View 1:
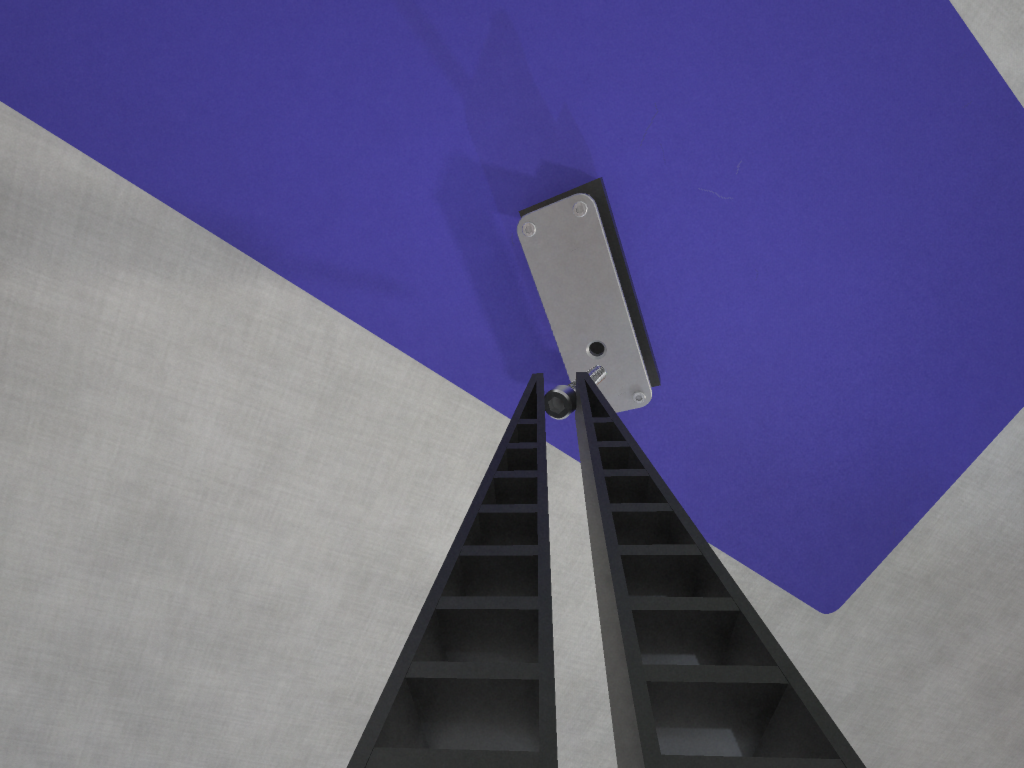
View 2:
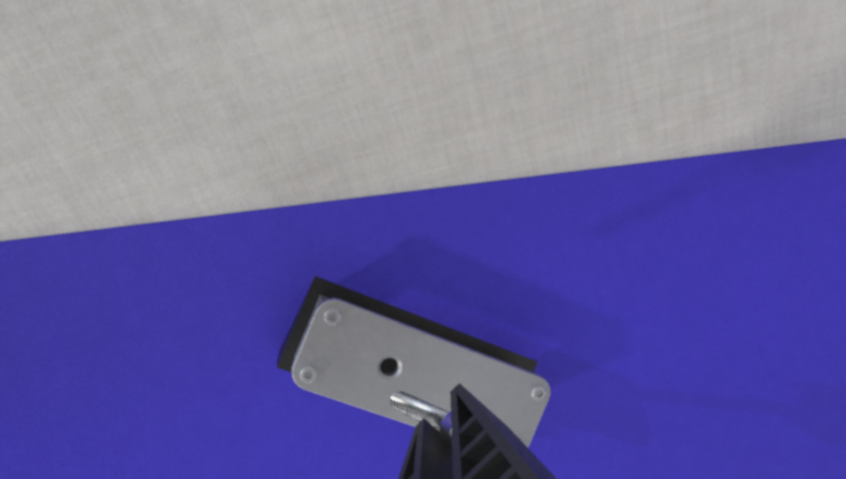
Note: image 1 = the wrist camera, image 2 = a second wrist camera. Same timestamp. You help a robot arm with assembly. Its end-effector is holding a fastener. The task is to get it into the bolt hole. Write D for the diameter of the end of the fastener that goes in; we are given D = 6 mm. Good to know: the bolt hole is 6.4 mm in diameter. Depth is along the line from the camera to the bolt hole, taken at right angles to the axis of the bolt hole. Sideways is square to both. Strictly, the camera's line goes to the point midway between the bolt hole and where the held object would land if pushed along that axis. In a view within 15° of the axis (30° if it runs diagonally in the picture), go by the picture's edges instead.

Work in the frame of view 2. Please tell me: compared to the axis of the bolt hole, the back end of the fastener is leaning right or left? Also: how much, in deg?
16° right
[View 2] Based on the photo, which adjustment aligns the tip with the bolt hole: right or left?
Right
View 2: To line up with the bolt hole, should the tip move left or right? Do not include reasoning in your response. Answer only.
Right
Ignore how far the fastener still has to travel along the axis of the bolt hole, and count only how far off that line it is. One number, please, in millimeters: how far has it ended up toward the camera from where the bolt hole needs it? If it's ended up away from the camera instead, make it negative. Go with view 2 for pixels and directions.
-1.5 mm
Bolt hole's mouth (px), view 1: (596, 349)
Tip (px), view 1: (598, 372)
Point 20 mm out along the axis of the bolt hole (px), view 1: (591, 368)
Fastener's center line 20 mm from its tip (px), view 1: (578, 387)
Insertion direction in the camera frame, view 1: [0.26, -0.42, 0.87]
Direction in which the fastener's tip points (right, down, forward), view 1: [0.48, -0.27, 0.83]
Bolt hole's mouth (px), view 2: (389, 367)
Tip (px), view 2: (398, 400)
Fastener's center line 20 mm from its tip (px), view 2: (431, 416)
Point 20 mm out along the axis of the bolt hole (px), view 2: (401, 386)
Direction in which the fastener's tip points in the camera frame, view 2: [-0.46, 0.00, 0.89]
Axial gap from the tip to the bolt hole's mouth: 24.3 mm
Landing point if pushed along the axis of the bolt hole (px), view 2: (384, 375)
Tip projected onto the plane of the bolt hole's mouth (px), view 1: (604, 349)
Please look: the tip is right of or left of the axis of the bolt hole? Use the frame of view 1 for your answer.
Right
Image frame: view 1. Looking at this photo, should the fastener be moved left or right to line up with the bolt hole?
It should be moved left.
